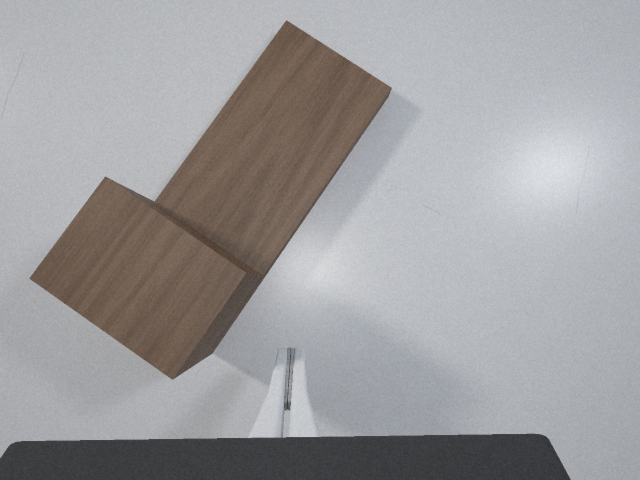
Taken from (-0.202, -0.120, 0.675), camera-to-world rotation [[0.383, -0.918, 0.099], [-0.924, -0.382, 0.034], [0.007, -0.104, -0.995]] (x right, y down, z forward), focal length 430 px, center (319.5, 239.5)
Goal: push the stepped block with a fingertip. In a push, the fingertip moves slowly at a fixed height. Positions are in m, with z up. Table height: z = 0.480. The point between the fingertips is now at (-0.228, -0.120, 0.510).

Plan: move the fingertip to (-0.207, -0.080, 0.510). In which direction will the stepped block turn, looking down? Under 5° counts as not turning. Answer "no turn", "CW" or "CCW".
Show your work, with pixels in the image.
The push goes from (291, 351) to (216, 258).
In the image, it goes mostly up.
The center of mass is at (202, 233). Projected to the push's height, it's at (196, 230).
The push's line passes through the center of mass.
Pushing up, through the center of mass, slides it with almost no turn.
Answer: no turn
